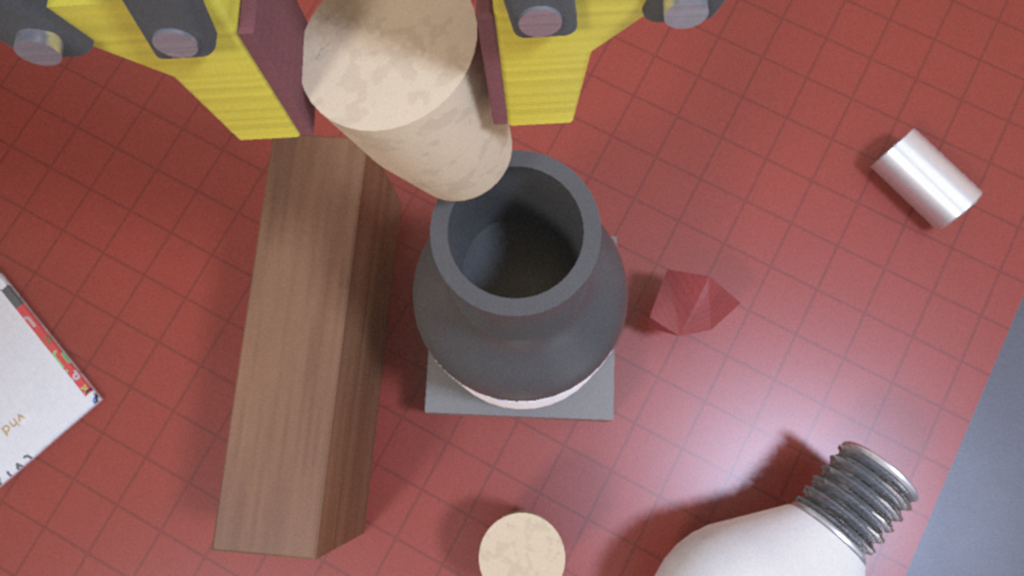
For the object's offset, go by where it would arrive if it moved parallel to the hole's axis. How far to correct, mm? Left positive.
-7.1 mm
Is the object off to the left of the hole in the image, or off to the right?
It's off to the left.
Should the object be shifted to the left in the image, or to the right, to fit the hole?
It should be shifted to the right.
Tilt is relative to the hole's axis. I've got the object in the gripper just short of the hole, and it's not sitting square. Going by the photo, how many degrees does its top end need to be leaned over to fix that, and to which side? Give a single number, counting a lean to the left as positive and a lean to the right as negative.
-11°
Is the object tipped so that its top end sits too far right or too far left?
left
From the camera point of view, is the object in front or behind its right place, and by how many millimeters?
Behind, 13.0 mm
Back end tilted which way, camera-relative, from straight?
Away from the camera.
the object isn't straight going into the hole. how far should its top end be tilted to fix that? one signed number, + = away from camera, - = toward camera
-6°
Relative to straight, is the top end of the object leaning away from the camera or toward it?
It leans 6 degrees away from the camera.
